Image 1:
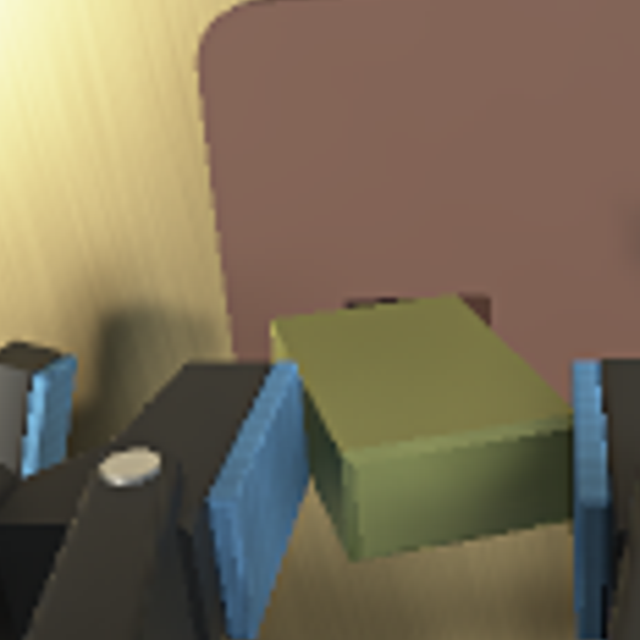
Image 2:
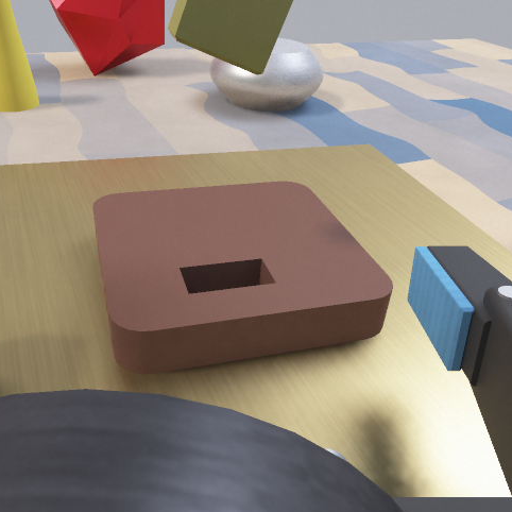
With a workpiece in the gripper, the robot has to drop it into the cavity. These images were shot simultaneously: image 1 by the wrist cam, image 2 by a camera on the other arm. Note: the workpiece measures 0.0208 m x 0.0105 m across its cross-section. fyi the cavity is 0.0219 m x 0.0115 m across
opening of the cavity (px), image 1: [419, 333]
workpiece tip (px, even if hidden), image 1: [365, 348]
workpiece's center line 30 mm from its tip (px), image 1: [443, 458]
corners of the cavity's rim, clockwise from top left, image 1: [345, 300], [489, 294], [493, 365], [352, 370]
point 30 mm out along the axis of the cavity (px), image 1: [398, 418]
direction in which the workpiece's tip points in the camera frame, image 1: [-0.36, -0.40, 0.84]
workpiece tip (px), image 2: [213, 54]
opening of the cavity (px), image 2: [227, 275]
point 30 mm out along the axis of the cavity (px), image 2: [232, 160]
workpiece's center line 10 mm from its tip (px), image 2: [231, 8]
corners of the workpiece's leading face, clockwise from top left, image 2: [170, 34], [246, 66], [256, 75], [176, 41]
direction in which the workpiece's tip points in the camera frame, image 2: [-0.39, 0.81, 0.43]
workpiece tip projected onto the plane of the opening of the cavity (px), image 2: [209, 241]
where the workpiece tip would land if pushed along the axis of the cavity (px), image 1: [409, 225]
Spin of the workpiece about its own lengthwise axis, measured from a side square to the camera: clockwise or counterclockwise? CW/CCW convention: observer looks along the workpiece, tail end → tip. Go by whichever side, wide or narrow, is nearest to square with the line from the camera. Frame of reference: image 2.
counterclockwise
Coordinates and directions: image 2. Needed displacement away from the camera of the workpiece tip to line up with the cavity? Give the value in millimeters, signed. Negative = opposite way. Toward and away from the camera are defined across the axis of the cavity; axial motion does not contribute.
-16.4
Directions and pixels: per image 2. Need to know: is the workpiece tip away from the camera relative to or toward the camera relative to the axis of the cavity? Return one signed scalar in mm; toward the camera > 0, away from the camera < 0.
-16.4
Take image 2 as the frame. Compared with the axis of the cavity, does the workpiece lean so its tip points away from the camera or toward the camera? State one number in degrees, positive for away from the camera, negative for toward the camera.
-6.6
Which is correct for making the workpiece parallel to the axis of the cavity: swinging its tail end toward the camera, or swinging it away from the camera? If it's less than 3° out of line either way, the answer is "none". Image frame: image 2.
toward
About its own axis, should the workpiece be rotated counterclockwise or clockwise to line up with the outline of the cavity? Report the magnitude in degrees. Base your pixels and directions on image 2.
counterclockwise, 2.0°
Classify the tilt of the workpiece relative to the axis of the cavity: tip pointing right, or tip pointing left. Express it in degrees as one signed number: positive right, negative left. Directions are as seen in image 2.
-20.3
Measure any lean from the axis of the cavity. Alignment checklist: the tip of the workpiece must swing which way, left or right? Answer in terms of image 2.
right
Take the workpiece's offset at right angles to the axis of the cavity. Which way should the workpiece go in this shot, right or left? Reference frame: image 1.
It should go right.
